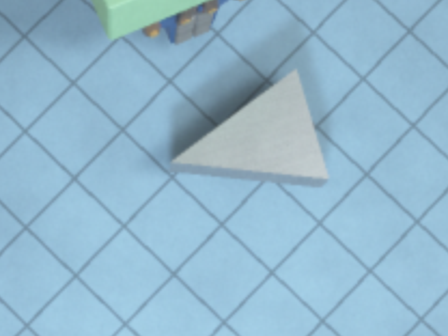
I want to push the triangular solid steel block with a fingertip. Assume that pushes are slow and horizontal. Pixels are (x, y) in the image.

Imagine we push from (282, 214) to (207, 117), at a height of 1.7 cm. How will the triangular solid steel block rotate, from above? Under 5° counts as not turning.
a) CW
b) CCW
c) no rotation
a
